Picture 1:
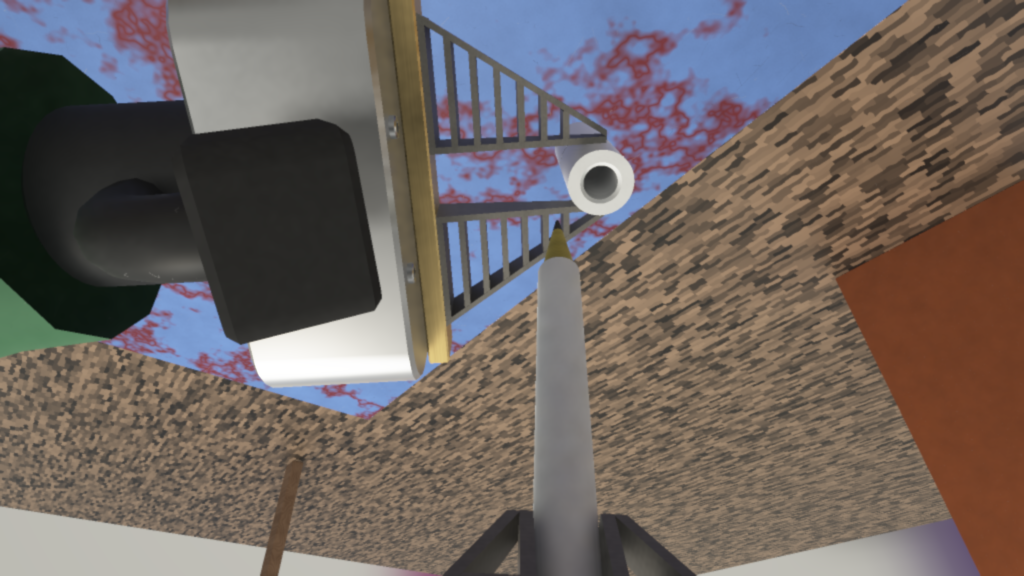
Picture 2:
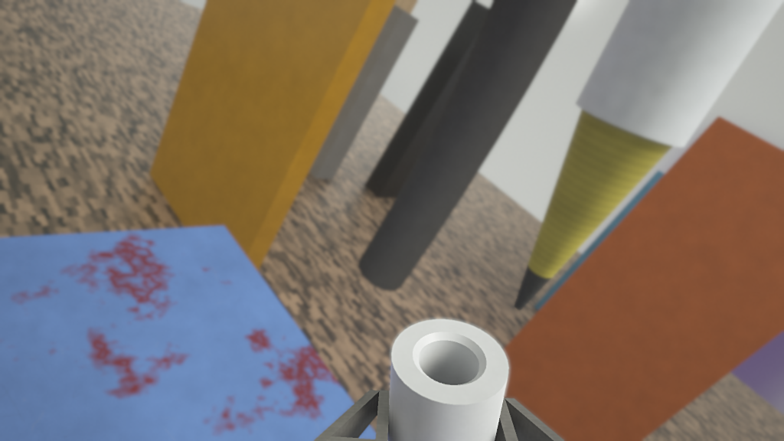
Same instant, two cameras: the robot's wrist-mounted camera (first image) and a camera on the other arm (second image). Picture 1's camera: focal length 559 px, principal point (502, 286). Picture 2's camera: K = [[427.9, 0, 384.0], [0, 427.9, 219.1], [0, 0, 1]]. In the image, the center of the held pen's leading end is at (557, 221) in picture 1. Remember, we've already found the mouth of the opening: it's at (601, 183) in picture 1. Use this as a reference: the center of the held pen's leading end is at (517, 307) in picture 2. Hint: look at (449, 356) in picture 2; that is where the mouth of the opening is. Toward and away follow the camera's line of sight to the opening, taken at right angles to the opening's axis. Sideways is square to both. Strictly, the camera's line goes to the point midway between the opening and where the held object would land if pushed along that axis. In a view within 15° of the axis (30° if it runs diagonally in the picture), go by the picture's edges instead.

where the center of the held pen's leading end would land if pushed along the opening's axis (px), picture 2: (491, 434)
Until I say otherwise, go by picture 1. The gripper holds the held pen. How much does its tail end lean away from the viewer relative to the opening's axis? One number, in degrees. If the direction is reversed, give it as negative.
13
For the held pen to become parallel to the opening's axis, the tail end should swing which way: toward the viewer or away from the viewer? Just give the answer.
toward
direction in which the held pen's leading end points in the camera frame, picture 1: [0.06, -0.63, 0.78]
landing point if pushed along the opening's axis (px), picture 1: (552, 200)
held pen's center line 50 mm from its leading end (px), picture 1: (562, 401)
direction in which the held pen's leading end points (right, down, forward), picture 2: [-0.29, 0.83, 0.48]
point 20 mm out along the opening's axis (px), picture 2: (465, 228)
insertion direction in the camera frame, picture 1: [0.02, -0.40, 0.92]
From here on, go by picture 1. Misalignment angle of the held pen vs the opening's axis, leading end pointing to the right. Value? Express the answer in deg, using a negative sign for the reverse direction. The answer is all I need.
8
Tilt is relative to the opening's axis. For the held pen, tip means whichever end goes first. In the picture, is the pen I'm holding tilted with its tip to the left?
No
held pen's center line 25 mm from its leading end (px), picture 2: (680, 34)
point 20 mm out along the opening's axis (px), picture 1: (614, 205)
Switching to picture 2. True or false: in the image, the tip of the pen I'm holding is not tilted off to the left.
False
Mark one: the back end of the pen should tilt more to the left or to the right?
left
